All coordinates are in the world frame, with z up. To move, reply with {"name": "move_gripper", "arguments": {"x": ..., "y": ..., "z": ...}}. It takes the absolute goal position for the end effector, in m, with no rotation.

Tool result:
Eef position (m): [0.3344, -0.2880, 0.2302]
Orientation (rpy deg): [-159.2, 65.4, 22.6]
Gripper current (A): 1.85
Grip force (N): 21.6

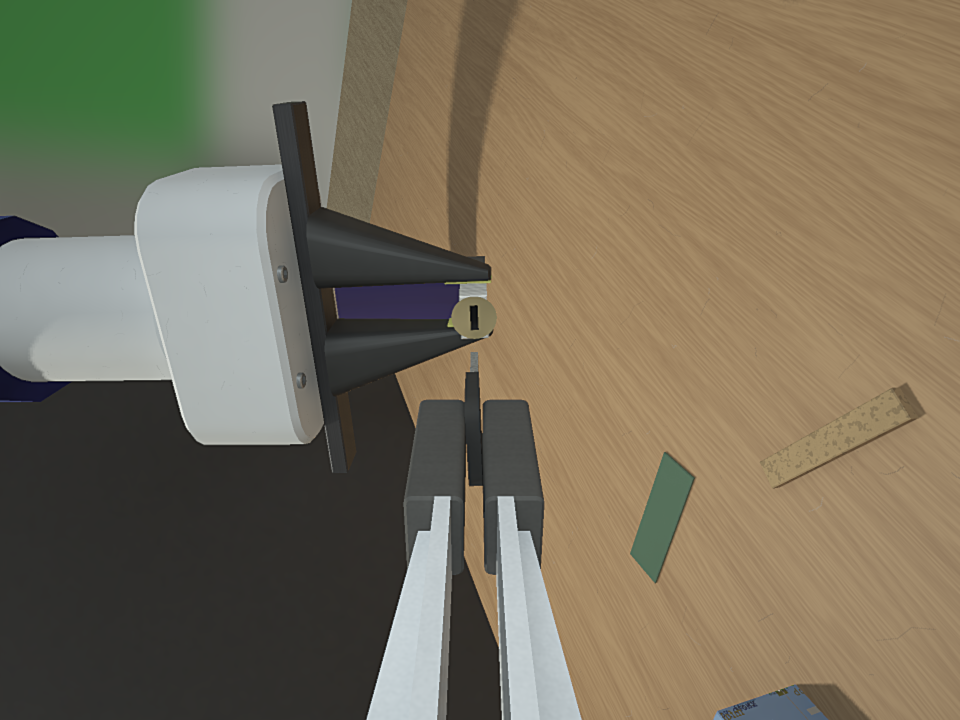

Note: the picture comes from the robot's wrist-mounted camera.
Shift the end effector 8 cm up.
{"name": "move_gripper", "arguments": {"x": 0.3344, "y": -0.2880, "z": 0.3102}}
